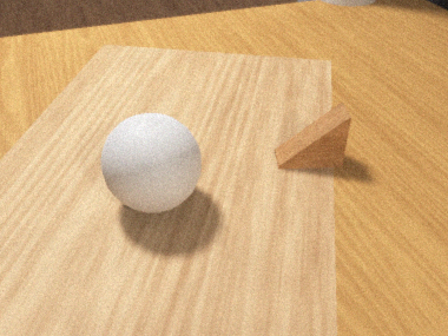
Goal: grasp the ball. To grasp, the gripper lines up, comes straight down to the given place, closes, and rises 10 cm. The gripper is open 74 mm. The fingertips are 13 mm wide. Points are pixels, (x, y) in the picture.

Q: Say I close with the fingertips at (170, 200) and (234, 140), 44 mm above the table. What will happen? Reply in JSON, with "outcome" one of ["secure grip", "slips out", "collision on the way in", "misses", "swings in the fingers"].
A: {"outcome": "misses"}
